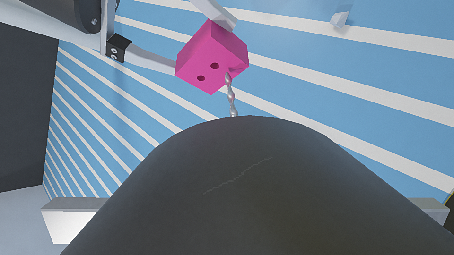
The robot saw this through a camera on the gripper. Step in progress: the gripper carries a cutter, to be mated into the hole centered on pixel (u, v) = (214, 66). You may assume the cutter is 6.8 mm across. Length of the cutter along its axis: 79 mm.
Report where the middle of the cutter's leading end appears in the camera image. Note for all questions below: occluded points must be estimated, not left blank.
(227, 74)

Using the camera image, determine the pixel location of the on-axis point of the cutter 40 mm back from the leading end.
(233, 112)

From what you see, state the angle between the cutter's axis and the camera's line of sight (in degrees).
48.8 degrees

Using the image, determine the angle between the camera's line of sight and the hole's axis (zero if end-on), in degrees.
42.7 degrees

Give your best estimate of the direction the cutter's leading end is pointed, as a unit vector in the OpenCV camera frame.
[-0.13, -0.89, 0.44]

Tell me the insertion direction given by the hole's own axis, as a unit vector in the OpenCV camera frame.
[-0.03, -0.87, 0.50]

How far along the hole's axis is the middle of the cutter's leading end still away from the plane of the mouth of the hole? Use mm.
4.7 mm

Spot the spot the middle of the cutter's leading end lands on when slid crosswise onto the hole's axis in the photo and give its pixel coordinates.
(214, 69)

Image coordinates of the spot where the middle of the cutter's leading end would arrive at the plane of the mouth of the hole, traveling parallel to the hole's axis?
(227, 70)

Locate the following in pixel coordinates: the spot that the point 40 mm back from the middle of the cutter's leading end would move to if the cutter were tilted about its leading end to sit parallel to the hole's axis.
(228, 110)

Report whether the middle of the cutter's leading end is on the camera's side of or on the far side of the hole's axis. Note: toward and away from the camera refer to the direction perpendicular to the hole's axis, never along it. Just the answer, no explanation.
Far side

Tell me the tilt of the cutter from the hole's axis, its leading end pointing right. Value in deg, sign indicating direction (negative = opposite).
-5.8

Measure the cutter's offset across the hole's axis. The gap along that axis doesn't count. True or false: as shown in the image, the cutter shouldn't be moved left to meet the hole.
False
